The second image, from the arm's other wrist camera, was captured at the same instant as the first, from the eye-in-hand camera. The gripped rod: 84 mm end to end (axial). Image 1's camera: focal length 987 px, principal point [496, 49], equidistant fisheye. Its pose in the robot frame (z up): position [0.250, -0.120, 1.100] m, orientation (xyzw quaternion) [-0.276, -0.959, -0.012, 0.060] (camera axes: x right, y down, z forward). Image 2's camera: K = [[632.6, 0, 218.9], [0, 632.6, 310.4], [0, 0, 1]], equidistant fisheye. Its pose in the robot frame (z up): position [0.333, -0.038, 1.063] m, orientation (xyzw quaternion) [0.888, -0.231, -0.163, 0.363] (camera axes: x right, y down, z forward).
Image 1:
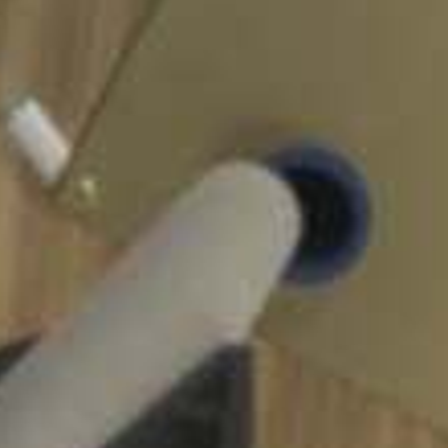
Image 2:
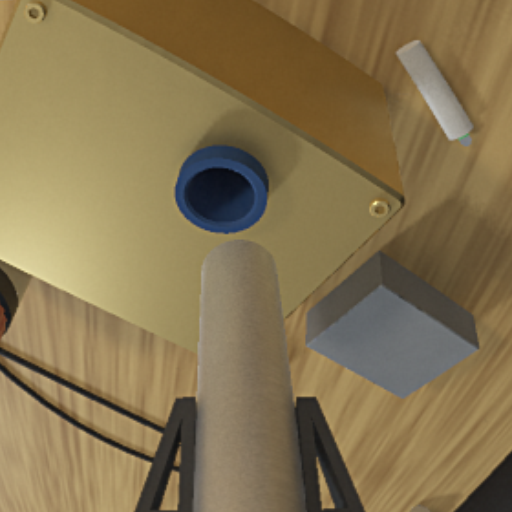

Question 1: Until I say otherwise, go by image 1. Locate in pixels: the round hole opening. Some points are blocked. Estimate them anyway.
[302, 217]
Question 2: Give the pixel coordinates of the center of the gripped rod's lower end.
[245, 217]
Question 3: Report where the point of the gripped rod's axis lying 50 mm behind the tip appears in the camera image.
[119, 383]
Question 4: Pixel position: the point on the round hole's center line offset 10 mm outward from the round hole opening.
[298, 228]
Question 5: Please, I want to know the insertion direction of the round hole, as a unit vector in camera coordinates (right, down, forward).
[-0.12, 0.01, 0.99]
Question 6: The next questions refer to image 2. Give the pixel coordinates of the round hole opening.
[220, 197]
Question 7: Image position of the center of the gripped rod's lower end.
[239, 269]
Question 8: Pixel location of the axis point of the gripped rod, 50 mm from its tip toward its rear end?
[247, 450]
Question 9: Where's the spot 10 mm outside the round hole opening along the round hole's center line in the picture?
[215, 223]
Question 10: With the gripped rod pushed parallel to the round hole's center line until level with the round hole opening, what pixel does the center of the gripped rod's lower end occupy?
[247, 211]
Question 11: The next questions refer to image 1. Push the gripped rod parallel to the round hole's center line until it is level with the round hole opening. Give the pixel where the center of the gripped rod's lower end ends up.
[262, 196]
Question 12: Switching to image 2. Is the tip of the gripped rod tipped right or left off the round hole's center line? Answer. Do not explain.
Left
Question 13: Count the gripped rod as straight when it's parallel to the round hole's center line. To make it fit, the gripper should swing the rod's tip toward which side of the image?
Right
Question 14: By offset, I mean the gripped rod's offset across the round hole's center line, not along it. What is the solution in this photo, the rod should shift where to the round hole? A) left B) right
A
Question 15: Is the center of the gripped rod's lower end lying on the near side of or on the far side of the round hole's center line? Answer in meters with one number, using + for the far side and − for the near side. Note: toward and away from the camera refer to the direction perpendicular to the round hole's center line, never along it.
+0.0026
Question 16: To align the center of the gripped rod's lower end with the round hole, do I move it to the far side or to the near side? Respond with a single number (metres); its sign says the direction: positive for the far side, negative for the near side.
-0.0026
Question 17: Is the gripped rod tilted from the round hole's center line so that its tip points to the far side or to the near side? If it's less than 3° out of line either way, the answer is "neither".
Far side
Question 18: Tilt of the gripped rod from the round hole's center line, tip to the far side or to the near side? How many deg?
Far side, 10°
